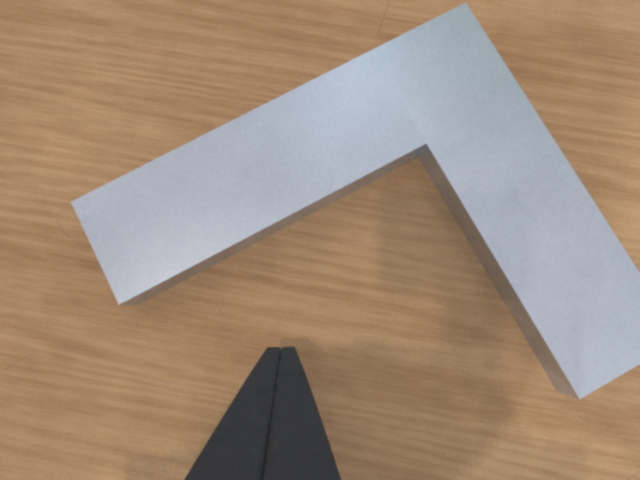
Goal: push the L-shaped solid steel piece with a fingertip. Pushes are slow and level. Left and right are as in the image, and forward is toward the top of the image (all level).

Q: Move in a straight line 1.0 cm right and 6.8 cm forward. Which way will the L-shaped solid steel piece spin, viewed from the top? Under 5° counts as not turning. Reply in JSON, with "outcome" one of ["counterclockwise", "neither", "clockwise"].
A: {"outcome": "clockwise"}
